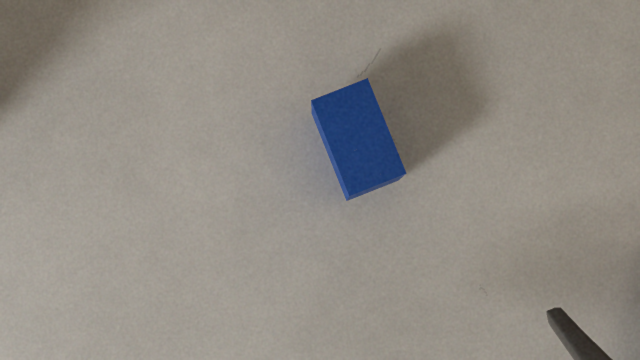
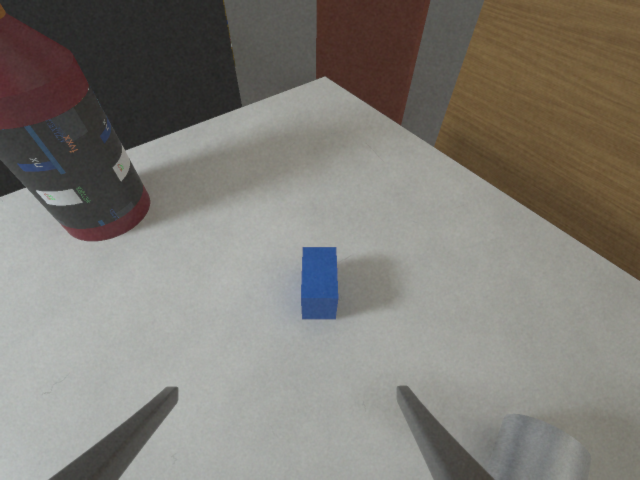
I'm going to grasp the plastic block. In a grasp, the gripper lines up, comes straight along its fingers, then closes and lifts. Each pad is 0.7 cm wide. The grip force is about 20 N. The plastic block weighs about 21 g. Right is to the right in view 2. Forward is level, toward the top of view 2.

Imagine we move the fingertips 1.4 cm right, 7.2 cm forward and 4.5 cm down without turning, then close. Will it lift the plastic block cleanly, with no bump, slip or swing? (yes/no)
yes

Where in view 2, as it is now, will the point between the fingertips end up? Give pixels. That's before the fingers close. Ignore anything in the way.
[321, 288]

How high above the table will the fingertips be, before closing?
1.7 cm
